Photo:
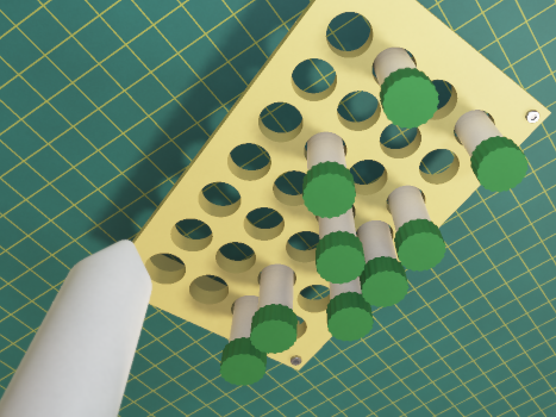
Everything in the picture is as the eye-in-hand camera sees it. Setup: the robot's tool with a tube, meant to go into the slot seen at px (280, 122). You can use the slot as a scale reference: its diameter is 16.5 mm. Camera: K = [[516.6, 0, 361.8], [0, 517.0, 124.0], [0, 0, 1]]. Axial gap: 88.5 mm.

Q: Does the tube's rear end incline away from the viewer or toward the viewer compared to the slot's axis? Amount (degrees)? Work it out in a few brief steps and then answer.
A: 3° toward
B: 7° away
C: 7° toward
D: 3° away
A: If it were straight, the tube would be seen about 41° from end-on
It's seen about 34° from end-on
Its rear end leans 41 - 34 = 7° toward the viewer, so its tip points away from the viewer
Answer: C

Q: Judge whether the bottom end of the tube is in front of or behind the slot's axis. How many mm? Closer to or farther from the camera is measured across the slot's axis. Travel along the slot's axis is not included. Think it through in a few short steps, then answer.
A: Tip at (125, 247), slot at (280, 122)
Gap along the axis ≈ 88.5 mm
Pushed straight in, it lands at (202, 85)
Its miss has a component of 16.5 px toward the viewer
Scale that way ≈ 2.53 px/mm
Offset = 16.5 / 2.53 = 6.5 mm
Answer: 6.5 mm in front

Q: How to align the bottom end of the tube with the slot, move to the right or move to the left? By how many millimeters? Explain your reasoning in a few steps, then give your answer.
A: Tip at (125, 247), slot at (280, 122)
Gap along the axis ≈ 88.5 mm
Pushed straight in, it lands at (202, 85)
Its miss has a component of 85.3 px to the left
Scale that way ≈ 2.85 px/mm
Offset = 85.3 / 2.85 = 29.9 mm
Answer: 29.9 mm right
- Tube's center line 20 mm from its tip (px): (97, 316)
